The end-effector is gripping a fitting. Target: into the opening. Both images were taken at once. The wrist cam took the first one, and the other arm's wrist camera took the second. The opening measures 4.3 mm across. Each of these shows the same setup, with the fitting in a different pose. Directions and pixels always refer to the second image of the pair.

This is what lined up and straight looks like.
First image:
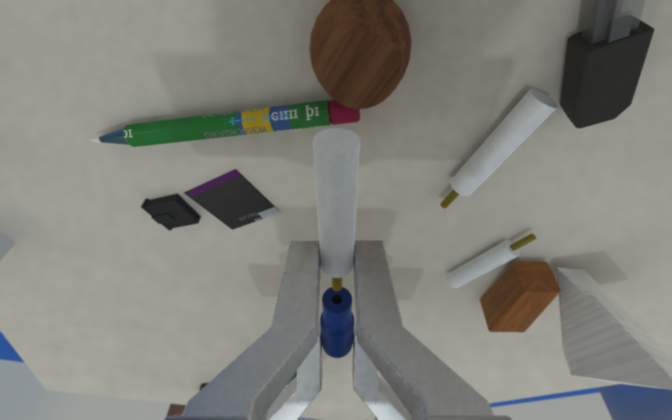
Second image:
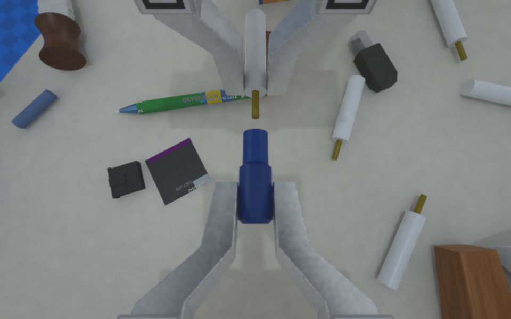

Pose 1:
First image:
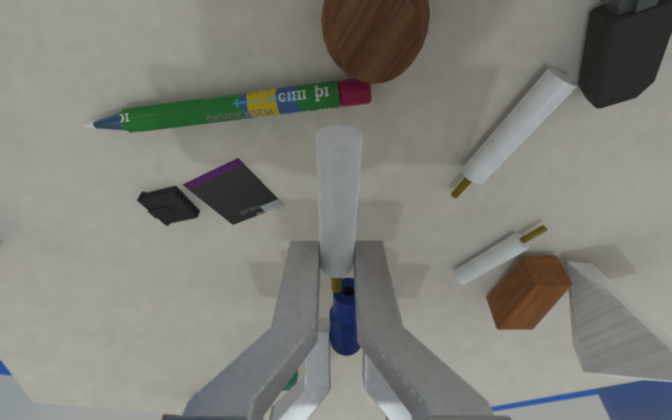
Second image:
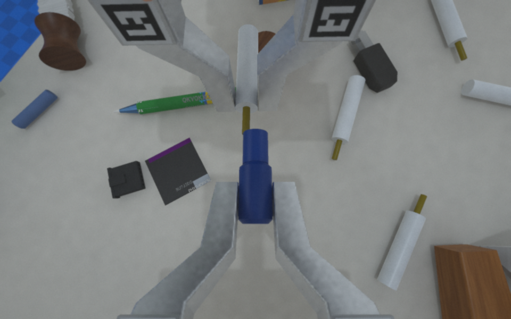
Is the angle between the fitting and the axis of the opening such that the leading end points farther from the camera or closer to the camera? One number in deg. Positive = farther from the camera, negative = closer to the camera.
-2
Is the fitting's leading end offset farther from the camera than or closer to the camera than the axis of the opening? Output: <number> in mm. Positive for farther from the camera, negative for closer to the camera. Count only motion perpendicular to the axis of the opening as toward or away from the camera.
1
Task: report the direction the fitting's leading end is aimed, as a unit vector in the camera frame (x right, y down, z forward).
[-0.01, 0.95, -0.32]

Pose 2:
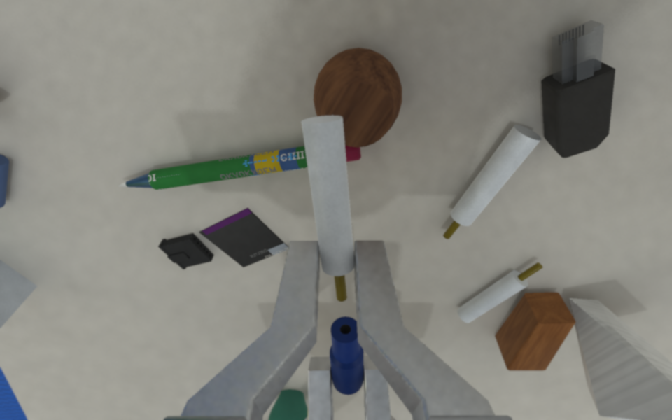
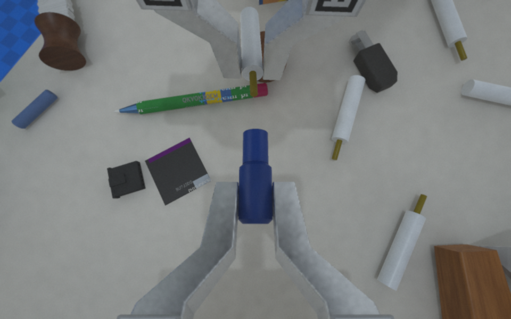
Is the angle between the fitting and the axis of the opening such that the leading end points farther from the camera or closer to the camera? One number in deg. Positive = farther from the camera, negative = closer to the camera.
-9
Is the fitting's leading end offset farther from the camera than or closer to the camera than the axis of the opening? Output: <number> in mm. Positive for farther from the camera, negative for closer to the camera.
-1
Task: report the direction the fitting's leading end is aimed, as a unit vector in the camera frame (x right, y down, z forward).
[0.05, 0.89, -0.45]
